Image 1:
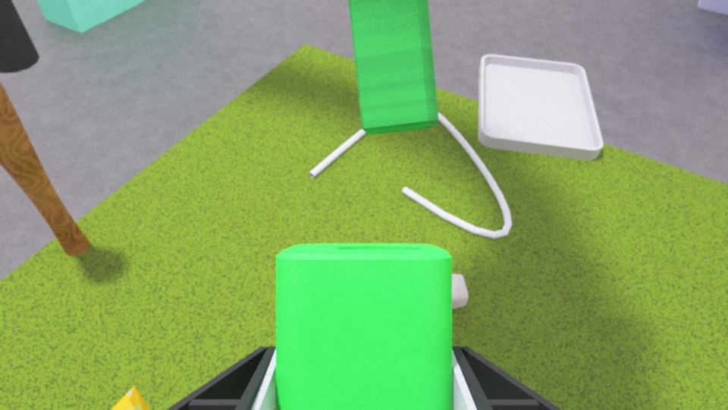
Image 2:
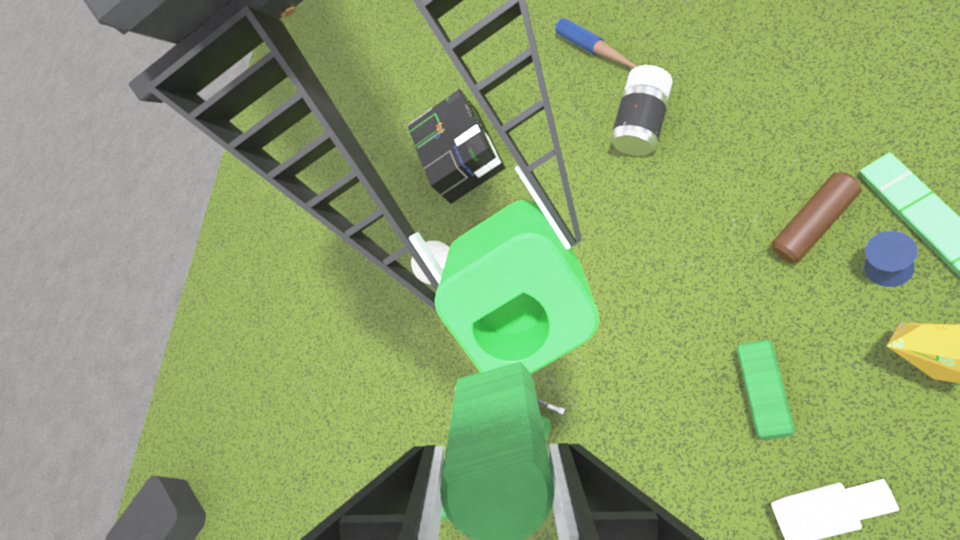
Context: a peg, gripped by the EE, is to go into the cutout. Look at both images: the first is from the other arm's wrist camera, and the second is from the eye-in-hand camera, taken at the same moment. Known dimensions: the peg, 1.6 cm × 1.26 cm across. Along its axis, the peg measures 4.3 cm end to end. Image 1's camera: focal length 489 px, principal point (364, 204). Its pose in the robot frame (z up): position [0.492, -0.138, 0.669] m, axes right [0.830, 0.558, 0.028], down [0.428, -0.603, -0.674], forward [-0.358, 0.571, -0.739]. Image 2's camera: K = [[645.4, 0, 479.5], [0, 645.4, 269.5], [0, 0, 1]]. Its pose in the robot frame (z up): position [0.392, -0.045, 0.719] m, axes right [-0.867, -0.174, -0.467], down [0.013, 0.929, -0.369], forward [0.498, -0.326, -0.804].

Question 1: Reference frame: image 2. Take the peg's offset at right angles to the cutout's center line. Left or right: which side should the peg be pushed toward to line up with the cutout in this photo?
right

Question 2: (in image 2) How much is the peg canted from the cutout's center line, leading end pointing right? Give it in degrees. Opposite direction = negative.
-1

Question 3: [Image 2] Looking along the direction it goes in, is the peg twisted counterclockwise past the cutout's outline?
No.

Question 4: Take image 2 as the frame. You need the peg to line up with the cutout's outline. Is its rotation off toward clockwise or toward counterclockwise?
It's off toward clockwise.

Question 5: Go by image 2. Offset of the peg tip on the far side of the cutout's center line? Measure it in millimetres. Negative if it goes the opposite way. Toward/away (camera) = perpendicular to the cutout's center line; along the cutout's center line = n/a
3

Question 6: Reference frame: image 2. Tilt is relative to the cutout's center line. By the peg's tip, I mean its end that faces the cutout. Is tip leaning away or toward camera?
away

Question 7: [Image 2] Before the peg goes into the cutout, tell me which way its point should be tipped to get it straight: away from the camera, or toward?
Toward
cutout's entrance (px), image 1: (379, 247)
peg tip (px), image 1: (400, 130)
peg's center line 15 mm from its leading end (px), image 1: (393, 57)
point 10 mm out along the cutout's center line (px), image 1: (379, 198)
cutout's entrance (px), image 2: (510, 327)
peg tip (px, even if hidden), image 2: (495, 389)
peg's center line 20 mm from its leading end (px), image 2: (495, 429)
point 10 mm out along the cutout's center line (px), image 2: (511, 345)
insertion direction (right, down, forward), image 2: [0.04, -0.32, 0.95]
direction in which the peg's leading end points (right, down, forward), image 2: [0.02, -0.17, 0.99]
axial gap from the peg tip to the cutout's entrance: 24 mm
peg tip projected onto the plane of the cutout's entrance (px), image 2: (496, 338)
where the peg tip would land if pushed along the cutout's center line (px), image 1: (400, 247)
